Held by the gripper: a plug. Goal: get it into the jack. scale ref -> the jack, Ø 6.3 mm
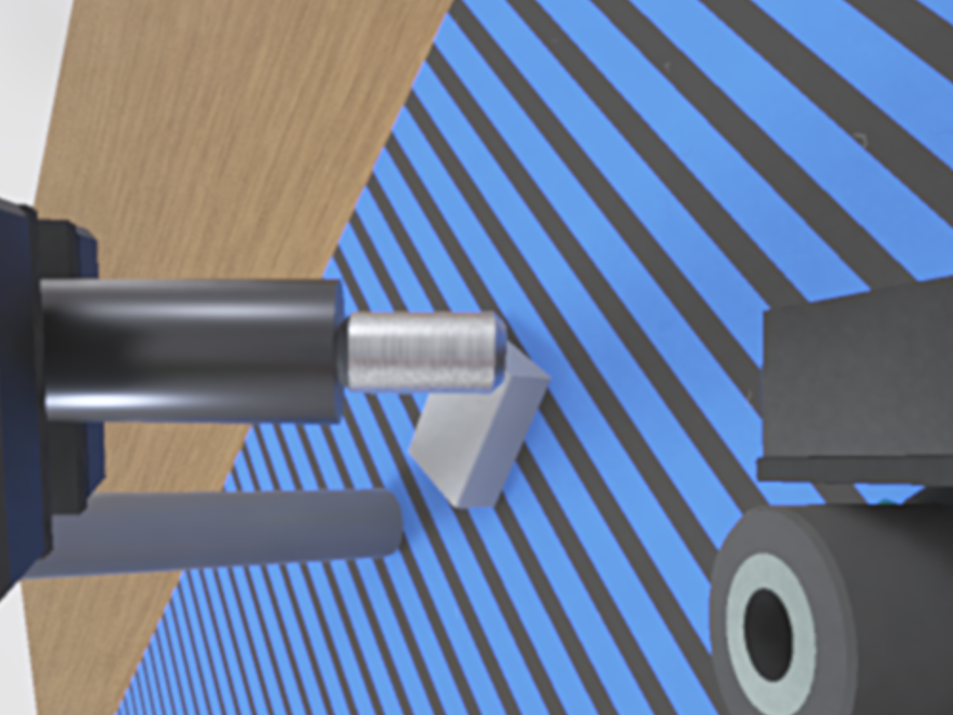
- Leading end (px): [504, 353]
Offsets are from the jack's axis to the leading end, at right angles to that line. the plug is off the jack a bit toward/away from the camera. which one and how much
away, 0.7 mm
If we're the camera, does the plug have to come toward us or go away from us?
toward us
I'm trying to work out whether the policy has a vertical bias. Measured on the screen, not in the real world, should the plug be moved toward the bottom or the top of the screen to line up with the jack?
Bottom
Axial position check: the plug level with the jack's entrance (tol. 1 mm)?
No
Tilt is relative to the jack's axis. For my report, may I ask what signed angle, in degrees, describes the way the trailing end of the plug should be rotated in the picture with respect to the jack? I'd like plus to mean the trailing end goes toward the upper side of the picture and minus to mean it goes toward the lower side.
-2°
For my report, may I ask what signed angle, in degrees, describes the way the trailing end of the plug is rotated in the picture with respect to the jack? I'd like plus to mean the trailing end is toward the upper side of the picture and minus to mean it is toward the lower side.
+2°
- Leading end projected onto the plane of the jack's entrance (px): [756, 354]
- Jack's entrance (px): [767, 634]
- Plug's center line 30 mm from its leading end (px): [69, 351]
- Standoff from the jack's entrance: 1.75 cm
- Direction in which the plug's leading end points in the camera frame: [1.00, 0.02, -0.10]
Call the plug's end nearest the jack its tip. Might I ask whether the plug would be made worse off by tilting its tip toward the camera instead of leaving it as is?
Yes
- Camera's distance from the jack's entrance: 6.9 cm
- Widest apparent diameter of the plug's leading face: 58 px
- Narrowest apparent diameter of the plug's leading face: 5 px
